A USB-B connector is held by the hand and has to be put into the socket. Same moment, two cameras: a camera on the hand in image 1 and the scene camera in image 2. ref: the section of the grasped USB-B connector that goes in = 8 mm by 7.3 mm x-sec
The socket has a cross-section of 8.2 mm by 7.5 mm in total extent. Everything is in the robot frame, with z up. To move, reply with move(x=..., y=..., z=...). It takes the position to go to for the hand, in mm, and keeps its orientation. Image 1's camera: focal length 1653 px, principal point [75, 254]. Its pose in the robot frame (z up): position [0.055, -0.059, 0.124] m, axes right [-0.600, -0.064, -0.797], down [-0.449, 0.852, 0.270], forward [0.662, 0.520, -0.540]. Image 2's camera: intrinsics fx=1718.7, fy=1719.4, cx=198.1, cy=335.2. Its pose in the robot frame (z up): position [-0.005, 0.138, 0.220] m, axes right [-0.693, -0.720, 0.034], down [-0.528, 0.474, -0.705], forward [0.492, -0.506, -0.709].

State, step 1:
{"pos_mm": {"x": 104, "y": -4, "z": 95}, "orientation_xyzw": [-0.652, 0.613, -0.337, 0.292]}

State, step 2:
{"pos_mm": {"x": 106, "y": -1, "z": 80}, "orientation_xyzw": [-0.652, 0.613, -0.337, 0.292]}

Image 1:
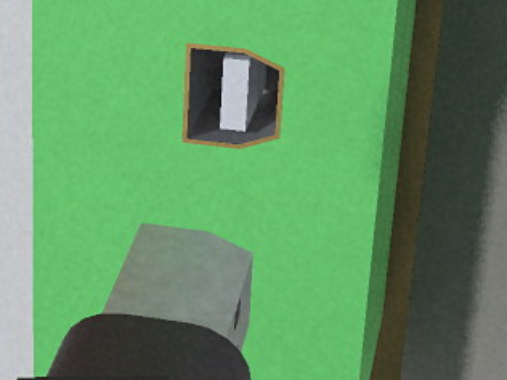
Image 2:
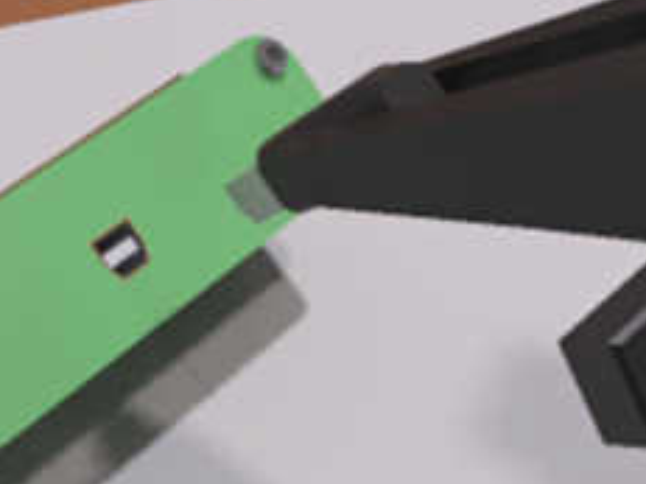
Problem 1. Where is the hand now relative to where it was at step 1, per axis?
{"x": 2, "y": 3, "z": -15}
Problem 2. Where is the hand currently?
{"x": 106, "y": -1, "z": 80}
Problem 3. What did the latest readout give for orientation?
[-0.652, 0.613, -0.337, 0.292]
